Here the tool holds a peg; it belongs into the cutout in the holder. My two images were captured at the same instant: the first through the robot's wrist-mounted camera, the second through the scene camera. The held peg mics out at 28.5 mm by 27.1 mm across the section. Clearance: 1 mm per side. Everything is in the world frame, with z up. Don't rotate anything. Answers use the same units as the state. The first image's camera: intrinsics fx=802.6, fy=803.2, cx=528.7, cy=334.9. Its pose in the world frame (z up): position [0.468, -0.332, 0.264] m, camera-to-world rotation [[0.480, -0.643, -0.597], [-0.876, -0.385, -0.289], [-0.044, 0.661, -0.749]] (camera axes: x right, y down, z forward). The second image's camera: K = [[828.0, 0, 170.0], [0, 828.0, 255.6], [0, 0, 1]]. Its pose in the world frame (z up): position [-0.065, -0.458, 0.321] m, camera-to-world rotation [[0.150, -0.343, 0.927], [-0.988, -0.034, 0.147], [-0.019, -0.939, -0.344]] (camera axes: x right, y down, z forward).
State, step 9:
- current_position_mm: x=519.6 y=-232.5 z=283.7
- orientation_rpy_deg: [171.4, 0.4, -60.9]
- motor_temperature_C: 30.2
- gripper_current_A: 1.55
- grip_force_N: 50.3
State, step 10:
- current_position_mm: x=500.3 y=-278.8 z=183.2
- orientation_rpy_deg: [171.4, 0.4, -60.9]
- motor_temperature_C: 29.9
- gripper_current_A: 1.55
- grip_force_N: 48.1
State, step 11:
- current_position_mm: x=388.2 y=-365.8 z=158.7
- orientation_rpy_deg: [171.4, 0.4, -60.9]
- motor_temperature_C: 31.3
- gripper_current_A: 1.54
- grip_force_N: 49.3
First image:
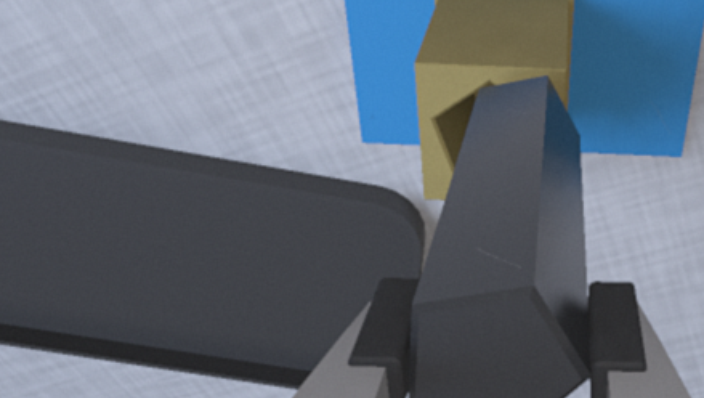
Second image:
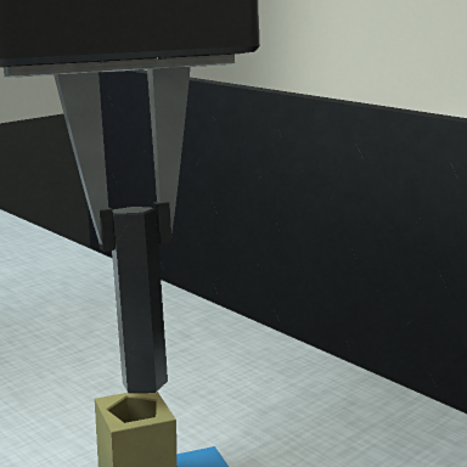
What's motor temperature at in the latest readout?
31.3 C

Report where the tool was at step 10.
x=500.3 y=-278.8 z=183.2

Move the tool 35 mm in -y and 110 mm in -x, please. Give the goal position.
x=278.2 y=-400.8 z=158.7
